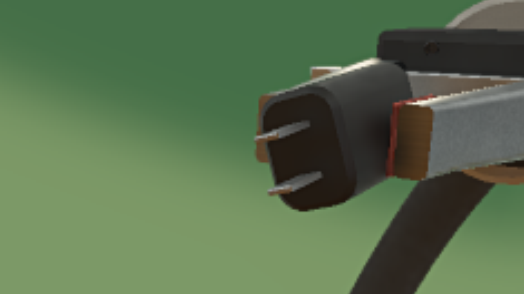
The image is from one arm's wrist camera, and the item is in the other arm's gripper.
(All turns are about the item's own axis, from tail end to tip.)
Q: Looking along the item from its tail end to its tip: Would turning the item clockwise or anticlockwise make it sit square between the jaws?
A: Anticlockwise
